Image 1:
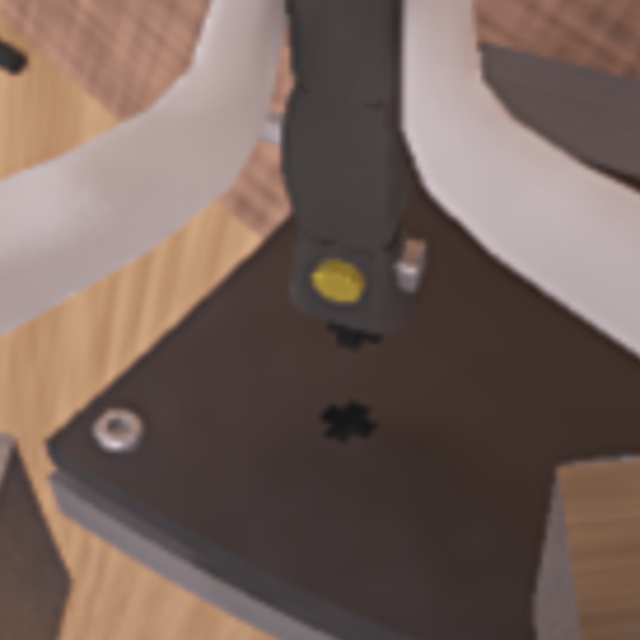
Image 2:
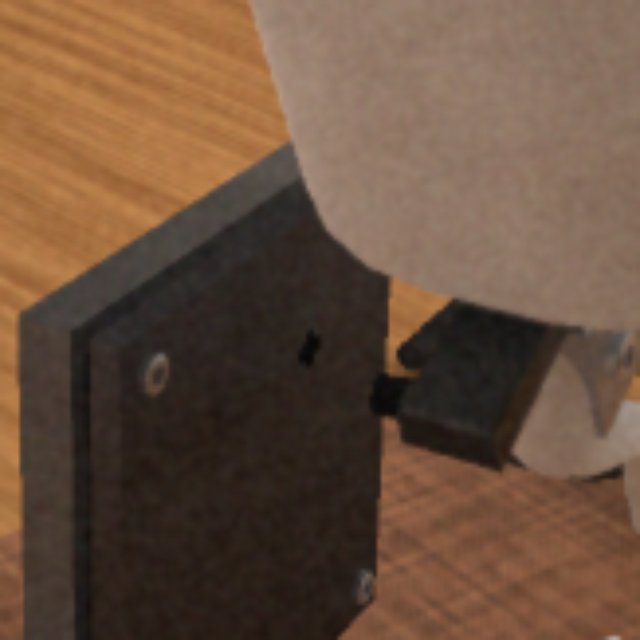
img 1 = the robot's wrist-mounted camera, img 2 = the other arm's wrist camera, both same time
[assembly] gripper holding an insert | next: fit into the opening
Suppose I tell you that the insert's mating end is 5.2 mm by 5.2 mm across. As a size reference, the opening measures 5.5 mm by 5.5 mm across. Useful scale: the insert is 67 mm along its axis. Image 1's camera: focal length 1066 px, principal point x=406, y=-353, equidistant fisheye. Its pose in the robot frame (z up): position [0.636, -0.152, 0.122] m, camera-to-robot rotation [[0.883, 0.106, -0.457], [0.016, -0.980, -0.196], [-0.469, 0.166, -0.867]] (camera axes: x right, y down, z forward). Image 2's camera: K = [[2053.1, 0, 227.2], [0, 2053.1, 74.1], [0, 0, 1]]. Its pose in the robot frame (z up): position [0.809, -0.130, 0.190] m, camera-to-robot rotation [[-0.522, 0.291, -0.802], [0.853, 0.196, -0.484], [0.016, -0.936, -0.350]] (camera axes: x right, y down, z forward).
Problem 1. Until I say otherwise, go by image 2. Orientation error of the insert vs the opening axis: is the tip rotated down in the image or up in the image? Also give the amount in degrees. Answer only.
Down, 5°

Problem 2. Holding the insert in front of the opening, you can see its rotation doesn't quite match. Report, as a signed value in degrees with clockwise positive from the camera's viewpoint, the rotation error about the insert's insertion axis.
-11 degrees

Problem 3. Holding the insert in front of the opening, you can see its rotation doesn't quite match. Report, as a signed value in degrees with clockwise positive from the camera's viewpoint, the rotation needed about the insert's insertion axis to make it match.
+11 degrees

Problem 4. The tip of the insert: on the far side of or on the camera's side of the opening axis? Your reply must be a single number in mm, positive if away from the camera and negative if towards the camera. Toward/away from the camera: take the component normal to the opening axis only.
3.4

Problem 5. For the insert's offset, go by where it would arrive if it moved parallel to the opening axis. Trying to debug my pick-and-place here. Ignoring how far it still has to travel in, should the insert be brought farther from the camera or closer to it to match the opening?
Closer

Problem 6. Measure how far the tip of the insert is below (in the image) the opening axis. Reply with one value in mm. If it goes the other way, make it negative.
3.0

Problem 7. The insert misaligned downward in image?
Yes
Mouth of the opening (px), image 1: x=348, y=421
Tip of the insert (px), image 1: x=356, y=329
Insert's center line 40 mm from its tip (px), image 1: x=344, y=22
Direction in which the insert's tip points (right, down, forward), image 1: [0.00, 0.94, 0.33]
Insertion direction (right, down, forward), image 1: [-0.02, 0.98, 0.20]
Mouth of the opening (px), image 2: x=309, y=348
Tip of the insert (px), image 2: x=378, y=393
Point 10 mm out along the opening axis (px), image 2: x=377, y=369
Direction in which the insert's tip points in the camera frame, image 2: [-0.82, -0.09, 0.57]
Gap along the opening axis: 9.7 mm
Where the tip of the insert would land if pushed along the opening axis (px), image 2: x=313, y=374
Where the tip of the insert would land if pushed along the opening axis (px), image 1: x=357, y=389
